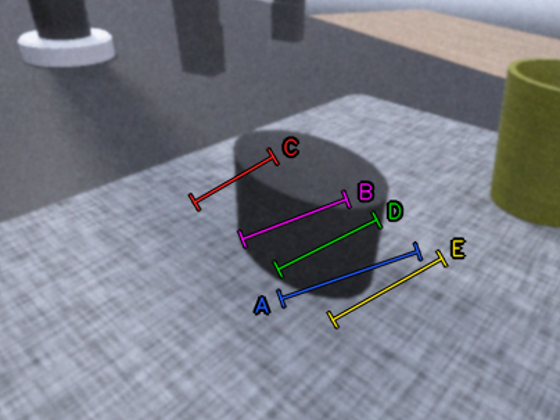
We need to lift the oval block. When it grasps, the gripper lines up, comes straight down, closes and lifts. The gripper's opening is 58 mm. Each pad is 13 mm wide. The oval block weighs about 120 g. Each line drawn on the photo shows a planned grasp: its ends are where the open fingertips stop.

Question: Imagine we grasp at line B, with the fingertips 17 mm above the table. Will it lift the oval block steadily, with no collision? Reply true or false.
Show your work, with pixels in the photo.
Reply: Open fingertips: [242, 239] and [346, 199]
Way in: clear.
The fingers overlap it by 27 mm from their tips.
Width at the pads: 48 mm
Once gripped, the pads press on it head-on.
Weight: about 120 g
Center of mass: [303, 207], 1 mm horizontally from the middle of where it's gripped
The pads can hold that.
Answer: true
